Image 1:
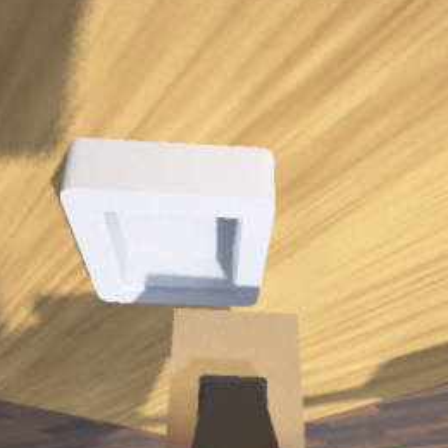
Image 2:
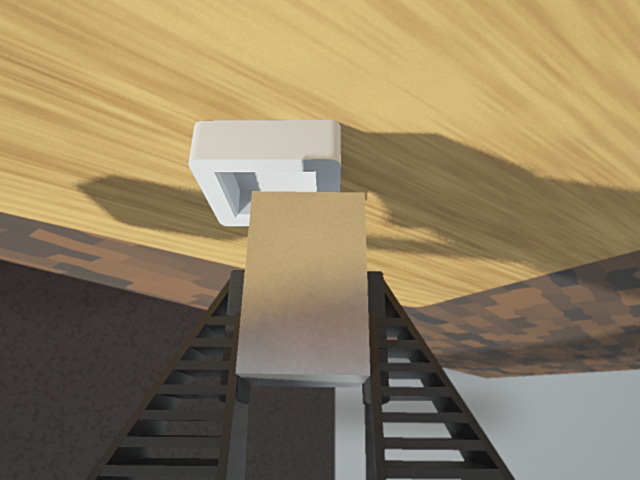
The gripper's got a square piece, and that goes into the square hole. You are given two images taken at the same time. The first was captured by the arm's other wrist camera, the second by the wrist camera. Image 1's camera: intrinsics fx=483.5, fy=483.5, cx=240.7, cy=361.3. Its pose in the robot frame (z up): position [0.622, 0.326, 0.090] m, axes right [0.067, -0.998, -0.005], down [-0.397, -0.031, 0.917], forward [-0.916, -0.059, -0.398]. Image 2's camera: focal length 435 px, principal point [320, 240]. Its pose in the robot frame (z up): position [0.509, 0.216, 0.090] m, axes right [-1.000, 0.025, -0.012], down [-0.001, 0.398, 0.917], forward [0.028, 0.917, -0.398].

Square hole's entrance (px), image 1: [174, 258]
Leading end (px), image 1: [232, 338]
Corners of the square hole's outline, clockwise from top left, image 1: [101, 214], [237, 221], [231, 292], [123, 287]
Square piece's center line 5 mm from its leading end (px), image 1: [232, 357]
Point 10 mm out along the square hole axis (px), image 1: [171, 295]
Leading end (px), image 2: [309, 217]
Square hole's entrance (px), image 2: [272, 197]
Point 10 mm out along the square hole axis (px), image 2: [270, 226]
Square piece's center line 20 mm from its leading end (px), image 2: [307, 288]
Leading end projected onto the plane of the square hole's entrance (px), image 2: [310, 173]
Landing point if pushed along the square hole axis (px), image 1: [233, 289]
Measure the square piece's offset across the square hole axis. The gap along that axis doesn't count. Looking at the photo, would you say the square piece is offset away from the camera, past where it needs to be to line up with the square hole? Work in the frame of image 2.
No
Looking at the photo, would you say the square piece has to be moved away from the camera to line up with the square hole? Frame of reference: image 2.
Yes
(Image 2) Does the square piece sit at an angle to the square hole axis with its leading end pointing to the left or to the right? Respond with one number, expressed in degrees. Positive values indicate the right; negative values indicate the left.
0
